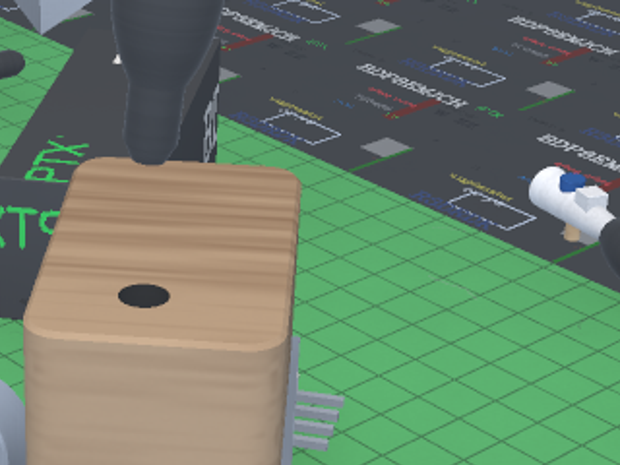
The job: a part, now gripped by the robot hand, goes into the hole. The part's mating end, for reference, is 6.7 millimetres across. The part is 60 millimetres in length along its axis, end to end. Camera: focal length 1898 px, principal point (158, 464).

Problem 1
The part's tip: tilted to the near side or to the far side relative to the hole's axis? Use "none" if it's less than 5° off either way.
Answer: none
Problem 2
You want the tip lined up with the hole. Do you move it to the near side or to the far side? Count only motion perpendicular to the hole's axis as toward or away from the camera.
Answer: far side
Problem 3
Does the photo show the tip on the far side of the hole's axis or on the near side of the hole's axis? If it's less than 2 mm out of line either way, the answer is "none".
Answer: near side
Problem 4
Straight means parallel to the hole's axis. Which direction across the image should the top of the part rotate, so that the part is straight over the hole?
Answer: Left
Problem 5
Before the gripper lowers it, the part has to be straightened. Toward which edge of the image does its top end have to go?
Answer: Left
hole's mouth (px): (143, 295)
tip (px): (148, 159)
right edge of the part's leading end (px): (165, 160)
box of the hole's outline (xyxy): [117, 283, 170, 307]
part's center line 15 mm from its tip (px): (162, 37)
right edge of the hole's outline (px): (170, 296)
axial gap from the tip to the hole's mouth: 27 mm
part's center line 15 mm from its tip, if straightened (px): (150, 38)
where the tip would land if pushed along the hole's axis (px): (144, 355)
